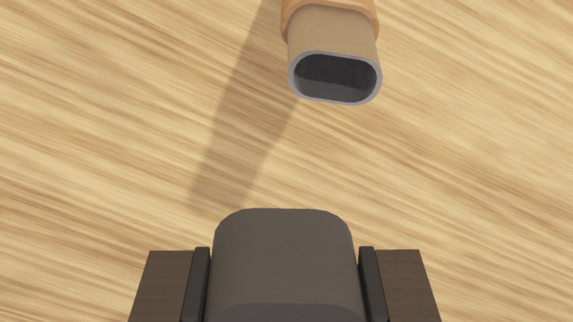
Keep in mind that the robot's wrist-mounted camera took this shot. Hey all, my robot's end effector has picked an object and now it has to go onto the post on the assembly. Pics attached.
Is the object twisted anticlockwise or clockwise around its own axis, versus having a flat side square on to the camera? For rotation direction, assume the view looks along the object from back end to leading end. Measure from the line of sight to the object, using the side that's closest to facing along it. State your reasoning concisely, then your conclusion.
Across its leading end, its midline runs from (213, 242) to (351, 244)
Square to the camera, that would run from (213, 246) to (351, 241)
So it's rolled about 4° clockwise
Answer: Clockwise

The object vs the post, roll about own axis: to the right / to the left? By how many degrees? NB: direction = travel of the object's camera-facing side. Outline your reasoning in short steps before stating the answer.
Across its leading end, its midline runs from (213, 242) to (351, 244)
Matched to the post, that would run from (213, 235) to (349, 251)
So it's rolled about 7° to the left
Answer: Left, 7°

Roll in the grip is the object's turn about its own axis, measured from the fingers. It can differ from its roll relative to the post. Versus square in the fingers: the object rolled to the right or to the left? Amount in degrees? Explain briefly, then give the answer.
Across its leading end, its midline runs from (213, 242) to (351, 244)
Square in the fingers, that would run from (213, 244) to (351, 242)
So it's rolled about 3° to the right
Answer: Right, 3°

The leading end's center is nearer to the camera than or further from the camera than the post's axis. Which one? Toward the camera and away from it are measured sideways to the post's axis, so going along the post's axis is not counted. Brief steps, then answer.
Leading end at (282, 243), post at (334, 79)
Gap along the axis ≈ 42.3 mm
Pushed straight on, it lands at (284, 105)
Its miss has a component of 23.9 px further from the camera
Scale that way ≈ 3.75 px/mm
Offset = 23.9 / 3.75 = 6.4 mm
Answer: Further

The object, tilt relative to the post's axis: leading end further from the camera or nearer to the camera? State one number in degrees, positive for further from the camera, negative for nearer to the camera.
7

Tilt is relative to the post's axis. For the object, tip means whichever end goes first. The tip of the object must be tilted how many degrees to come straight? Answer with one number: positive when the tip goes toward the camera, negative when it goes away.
+7°

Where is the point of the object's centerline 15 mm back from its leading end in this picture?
(284, 307)

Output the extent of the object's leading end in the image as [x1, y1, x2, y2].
[213, 206, 351, 277]

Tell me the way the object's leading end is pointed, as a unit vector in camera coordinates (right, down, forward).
[-0.03, -0.53, 0.85]

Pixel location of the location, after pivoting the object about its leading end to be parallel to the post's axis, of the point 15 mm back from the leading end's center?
(281, 316)
